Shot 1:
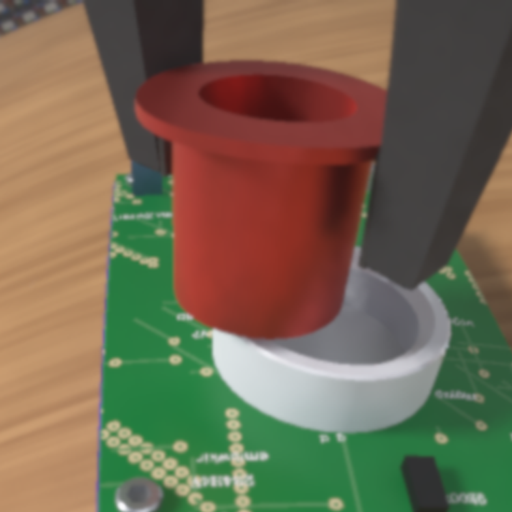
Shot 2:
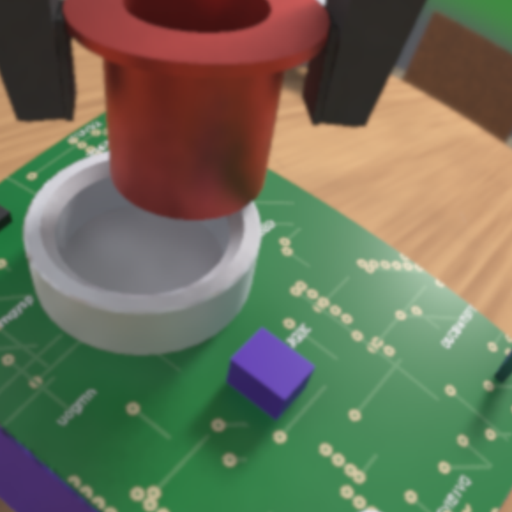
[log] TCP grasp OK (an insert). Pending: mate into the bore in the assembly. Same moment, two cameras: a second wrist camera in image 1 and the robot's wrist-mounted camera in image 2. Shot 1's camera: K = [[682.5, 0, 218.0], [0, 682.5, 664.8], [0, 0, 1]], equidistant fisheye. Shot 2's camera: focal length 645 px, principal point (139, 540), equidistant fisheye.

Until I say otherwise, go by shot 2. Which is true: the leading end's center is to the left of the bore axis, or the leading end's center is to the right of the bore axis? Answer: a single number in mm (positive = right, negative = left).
7
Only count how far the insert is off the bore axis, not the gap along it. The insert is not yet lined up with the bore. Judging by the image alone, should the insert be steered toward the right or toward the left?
Toward the left
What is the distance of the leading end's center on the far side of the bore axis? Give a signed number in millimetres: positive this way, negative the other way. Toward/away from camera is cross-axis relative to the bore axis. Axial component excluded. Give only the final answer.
10
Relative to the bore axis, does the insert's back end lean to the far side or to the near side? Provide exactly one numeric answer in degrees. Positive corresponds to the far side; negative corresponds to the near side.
0
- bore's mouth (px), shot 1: (335, 299)
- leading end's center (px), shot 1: (259, 288)
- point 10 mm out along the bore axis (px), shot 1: (346, 244)
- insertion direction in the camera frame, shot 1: [-0.04, 0.39, 0.92]
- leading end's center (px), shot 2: (187, 167)
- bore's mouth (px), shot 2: (142, 218)
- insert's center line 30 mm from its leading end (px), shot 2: (197, 2)
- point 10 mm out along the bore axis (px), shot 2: (141, 170)
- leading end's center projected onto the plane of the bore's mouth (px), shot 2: (187, 178)
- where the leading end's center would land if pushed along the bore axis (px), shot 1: (258, 301)
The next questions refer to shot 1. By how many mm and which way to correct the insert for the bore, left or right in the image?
11 mm right
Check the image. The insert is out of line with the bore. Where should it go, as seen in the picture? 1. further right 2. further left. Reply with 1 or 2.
1
